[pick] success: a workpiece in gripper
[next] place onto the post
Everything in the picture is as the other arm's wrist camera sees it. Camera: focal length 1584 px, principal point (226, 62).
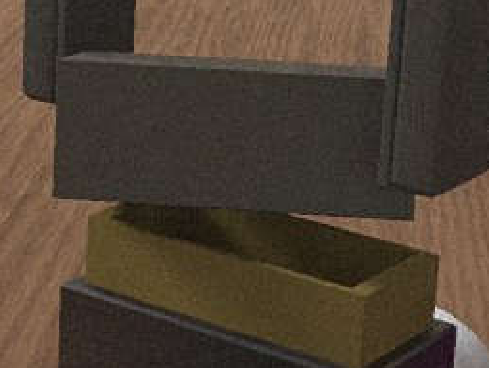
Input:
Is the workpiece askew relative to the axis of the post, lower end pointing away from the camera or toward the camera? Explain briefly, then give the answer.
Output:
Lower end at (238, 197)
20 mm back along its center line: (244, 78)
If it were straight, that would be at (245, 82)
The difference has a component of 4.7 px away from the camera
At about 1.43 px/mm, that's 4.7 / 1.43 = 3.3 mm
Its top leans asin(3.3 / 20) = 9° that way, so its lower end points toward the camera
Final answer: Toward
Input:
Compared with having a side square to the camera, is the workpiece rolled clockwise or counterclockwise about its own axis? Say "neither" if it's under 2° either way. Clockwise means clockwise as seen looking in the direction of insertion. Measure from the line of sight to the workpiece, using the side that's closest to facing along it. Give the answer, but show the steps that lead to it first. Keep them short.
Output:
Across its lower end, its midline runs from (68, 186) to (411, 208)
Square to the camera, that would run from (66, 188) to (410, 206)
So it's rolled about 4° clockwise
Final answer: Clockwise
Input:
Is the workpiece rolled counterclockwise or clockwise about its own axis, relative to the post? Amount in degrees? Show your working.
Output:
Across its lower end, its midline runs from (68, 186) to (411, 208)
Matched to the post, that would run from (103, 176) to (390, 220)
So it's rolled about 29° counterclockwise
Final answer: Counterclockwise, 29°
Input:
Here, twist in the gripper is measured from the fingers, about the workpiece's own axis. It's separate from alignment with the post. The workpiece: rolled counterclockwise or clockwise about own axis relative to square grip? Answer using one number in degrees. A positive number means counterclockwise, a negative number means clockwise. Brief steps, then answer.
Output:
Across its lower end, its midline runs from (68, 186) to (411, 208)
Square in the fingers, that would run from (102, 177) to (391, 220)
So it's rolled about 29° counterclockwise
Final answer: +29
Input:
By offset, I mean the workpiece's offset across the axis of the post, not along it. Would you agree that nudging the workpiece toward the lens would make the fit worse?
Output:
No
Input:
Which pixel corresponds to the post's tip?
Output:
(260, 234)
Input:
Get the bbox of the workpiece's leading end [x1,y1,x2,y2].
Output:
[51, 175, 414, 221]
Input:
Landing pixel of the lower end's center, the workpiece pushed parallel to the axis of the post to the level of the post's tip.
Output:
(236, 228)
